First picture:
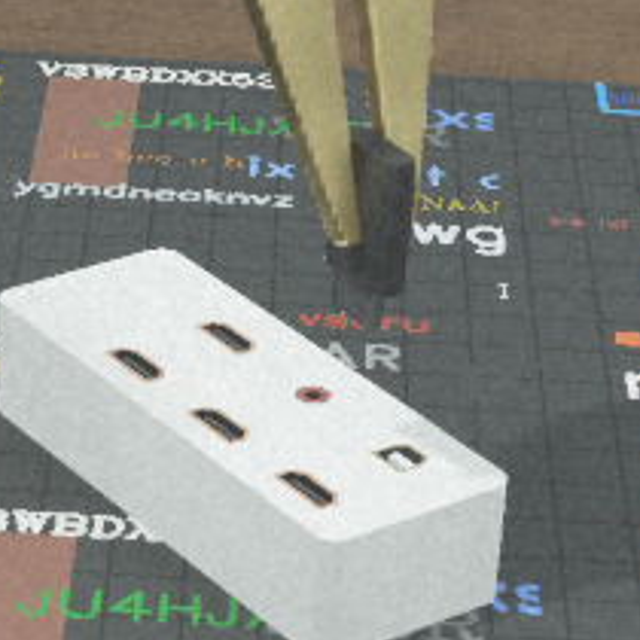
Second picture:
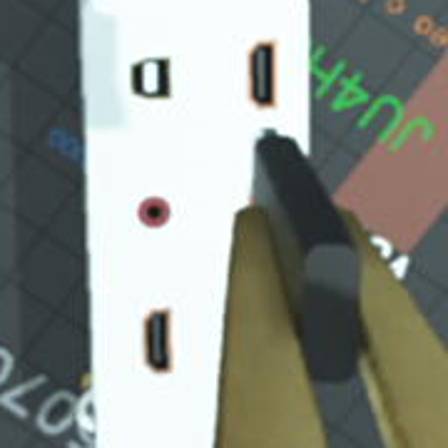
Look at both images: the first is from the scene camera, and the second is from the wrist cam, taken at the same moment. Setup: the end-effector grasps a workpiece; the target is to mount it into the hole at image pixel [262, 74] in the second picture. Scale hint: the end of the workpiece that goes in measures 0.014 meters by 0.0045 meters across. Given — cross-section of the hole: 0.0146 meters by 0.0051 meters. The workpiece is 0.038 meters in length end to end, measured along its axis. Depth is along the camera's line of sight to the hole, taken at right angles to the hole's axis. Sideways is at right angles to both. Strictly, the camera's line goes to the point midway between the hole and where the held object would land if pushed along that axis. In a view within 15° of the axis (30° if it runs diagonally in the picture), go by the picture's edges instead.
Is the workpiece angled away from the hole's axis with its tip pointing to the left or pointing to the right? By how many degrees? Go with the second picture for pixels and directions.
1.3° right
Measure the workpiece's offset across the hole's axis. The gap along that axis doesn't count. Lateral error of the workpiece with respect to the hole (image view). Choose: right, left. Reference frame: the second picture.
Left
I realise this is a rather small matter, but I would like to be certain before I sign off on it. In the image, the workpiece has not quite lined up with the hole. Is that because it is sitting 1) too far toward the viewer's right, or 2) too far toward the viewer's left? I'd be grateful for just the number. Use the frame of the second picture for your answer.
2
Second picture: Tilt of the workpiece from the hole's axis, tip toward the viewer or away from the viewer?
away
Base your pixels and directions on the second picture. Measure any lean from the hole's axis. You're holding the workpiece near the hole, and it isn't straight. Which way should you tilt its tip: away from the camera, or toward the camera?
toward
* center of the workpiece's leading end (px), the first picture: (359, 317)
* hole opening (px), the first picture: (308, 488)
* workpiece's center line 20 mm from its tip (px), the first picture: (369, 229)
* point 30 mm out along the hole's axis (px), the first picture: (317, 361)
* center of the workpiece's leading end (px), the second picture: (261, 163)
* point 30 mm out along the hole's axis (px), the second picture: (305, 140)
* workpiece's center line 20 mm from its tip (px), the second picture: (292, 230)
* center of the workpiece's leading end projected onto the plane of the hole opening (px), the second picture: (216, 76)
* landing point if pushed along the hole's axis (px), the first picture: (347, 475)
